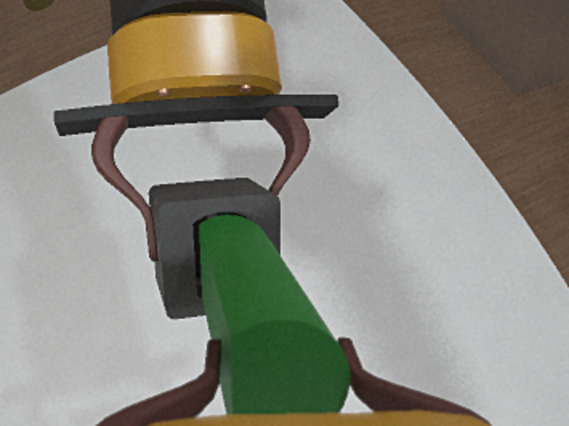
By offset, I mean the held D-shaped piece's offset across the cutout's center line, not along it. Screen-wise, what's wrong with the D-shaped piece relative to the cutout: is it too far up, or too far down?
It's too far up on the screen.
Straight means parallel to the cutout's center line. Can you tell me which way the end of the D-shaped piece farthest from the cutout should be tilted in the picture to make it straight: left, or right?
Right
